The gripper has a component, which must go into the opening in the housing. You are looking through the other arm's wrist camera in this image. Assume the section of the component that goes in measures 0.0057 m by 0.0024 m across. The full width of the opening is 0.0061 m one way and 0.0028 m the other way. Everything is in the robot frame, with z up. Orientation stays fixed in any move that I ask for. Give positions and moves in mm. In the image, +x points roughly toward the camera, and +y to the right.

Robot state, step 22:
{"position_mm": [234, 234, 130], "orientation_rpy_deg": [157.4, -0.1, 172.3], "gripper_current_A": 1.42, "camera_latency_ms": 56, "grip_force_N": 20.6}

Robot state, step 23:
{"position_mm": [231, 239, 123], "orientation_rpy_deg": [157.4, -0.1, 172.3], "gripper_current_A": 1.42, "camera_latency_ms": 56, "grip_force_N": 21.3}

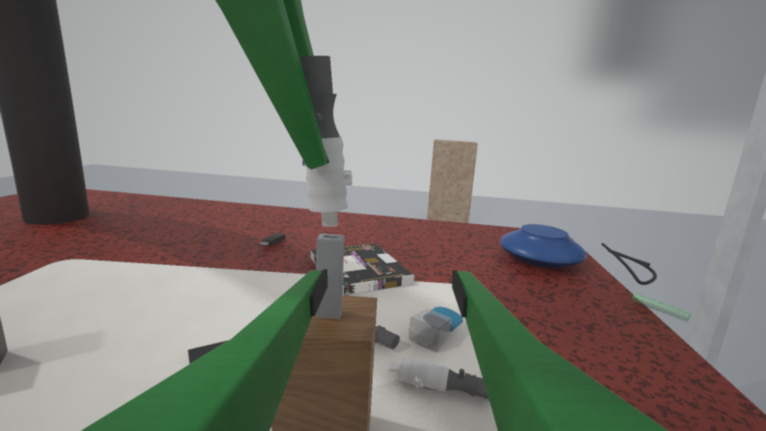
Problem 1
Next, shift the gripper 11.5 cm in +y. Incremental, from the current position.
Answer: [0, 115, 0]
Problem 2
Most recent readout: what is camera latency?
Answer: 56 ms
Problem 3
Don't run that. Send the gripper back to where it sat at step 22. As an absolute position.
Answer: [234, 234, 130]
